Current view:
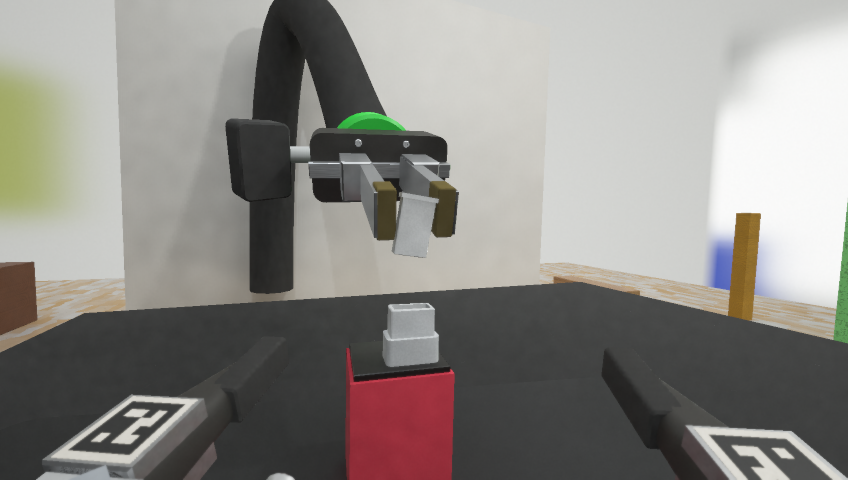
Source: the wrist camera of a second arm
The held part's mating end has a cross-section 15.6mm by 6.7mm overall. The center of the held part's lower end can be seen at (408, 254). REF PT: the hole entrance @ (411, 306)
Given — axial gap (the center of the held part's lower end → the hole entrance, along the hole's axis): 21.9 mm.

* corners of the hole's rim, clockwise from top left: (391, 305), (426, 303), (431, 307), (394, 309)
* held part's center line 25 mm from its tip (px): (417, 201)
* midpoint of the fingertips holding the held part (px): (416, 214)
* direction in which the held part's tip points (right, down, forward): [-0.17, 0.98, 0.12]
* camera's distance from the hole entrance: 15.2 cm
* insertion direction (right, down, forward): [-0.02, 1.00, 0.06]
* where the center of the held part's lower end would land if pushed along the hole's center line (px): (407, 300)
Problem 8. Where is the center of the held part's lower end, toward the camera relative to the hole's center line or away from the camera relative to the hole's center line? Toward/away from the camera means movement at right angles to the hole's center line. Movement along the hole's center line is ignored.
away
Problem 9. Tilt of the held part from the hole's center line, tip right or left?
left
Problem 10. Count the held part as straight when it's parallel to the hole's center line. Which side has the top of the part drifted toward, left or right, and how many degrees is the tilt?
Right, 9°
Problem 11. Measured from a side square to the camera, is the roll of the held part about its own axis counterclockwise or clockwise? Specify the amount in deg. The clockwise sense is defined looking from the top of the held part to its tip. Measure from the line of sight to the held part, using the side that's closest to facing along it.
counterclockwise, 14°
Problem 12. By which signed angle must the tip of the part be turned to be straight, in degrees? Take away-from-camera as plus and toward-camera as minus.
-4°
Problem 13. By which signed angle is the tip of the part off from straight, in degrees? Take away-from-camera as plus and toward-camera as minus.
+4°
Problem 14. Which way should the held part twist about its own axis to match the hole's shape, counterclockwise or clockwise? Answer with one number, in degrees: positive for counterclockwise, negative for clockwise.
0
